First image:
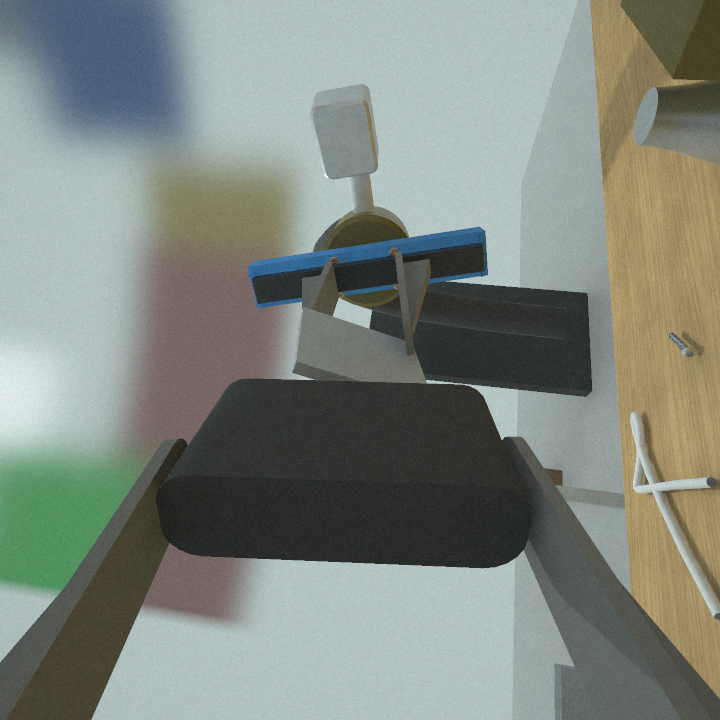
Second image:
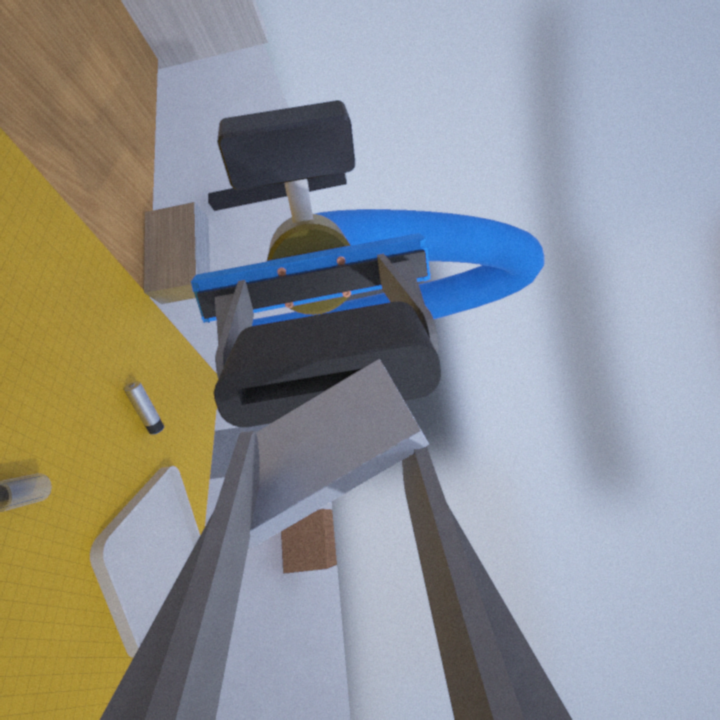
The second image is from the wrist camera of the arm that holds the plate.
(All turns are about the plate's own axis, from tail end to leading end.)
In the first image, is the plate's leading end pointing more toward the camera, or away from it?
Toward

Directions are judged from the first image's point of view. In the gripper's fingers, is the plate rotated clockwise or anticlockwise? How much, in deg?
Clockwise, 30°

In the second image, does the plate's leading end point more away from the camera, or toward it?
Away
